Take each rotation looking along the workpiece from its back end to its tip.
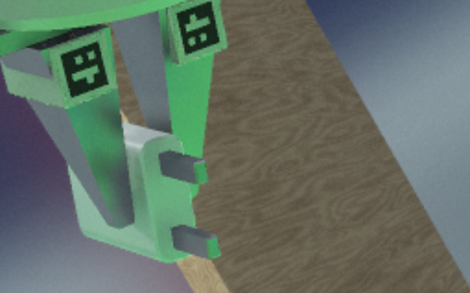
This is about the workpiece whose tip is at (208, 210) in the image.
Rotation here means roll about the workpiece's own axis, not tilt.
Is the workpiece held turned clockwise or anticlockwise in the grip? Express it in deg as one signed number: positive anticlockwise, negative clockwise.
+4.8
